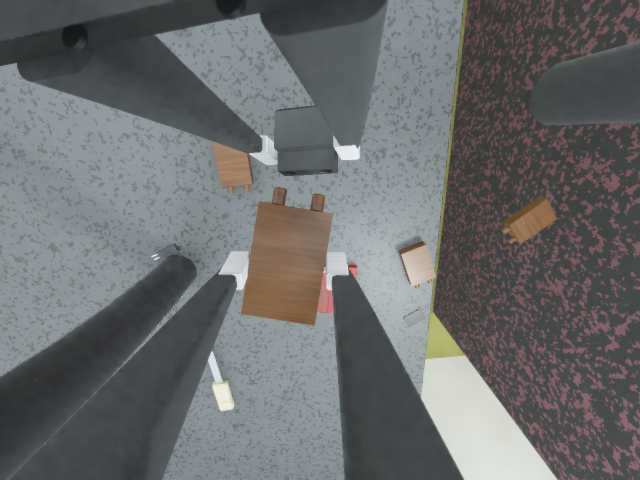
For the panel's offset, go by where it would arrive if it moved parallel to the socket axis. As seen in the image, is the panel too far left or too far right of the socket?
Too far left

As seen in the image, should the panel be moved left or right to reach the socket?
Right

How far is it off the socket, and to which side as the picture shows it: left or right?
4 mm to the left

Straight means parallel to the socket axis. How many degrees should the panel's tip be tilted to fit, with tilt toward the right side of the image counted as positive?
-8.9°

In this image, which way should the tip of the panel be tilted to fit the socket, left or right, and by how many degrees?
Left, 8.9 degrees

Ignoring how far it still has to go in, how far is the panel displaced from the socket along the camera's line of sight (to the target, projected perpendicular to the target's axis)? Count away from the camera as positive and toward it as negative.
-7 mm

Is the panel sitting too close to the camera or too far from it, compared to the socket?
Too close

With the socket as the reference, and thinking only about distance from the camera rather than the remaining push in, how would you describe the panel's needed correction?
Further from the camera

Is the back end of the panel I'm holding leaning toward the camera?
No.

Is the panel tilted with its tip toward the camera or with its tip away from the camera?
It's tilted 2.9° with its tip toward the camera.

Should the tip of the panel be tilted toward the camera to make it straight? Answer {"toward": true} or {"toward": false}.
{"toward": false}
